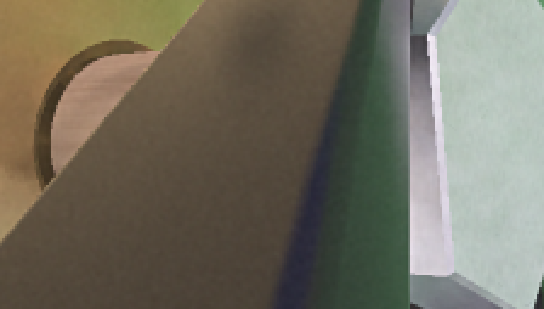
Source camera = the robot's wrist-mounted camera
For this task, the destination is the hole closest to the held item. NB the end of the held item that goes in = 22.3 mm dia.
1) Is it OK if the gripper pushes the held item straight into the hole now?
Yes. It's lined up and straight, so guide it straight in.
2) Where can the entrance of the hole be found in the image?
[122, 137]
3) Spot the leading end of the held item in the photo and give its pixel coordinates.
[123, 136]
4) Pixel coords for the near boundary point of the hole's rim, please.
[47, 139]
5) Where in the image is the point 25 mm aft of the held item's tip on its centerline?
[271, 132]
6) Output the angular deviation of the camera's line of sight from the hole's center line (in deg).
42
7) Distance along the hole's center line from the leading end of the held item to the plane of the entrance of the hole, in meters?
0.0002 m
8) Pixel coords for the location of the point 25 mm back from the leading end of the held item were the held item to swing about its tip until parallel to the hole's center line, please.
[271, 132]
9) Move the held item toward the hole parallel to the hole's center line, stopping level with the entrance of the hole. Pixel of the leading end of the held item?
[122, 136]
